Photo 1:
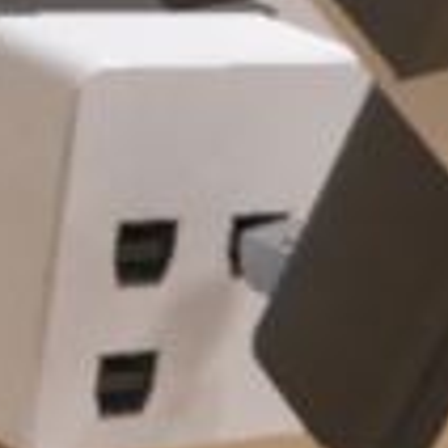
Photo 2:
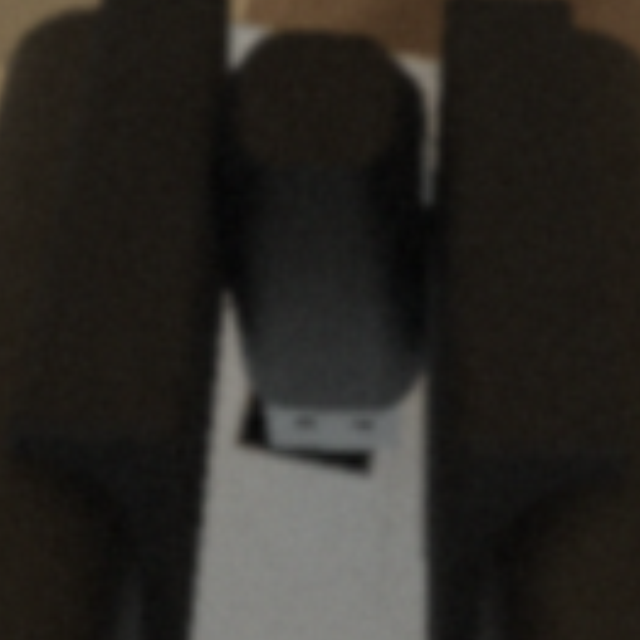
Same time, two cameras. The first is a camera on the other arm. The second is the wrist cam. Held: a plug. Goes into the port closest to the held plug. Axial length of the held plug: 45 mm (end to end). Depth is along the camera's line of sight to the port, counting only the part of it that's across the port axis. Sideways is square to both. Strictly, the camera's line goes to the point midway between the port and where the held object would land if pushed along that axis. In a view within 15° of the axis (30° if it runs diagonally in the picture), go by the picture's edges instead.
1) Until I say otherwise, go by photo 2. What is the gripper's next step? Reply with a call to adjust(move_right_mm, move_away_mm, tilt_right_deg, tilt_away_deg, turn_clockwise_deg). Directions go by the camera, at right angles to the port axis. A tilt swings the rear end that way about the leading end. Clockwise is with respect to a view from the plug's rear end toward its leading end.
adjust(-1.5, 0.6, 2, 0, 10)
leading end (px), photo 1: (266, 253)
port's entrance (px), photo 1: (256, 245)
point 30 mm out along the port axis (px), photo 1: (427, 327)
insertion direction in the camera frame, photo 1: [-0.55, -0.26, 0.80]
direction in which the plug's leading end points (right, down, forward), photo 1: [-0.58, -0.26, 0.78]
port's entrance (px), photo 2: (315, 398)
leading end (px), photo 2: (338, 391)
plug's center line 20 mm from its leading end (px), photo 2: (330, 282)
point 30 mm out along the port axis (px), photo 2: (316, 234)
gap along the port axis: 3.7 mm
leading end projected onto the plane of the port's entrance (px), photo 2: (338, 408)
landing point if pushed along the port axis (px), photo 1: (246, 243)
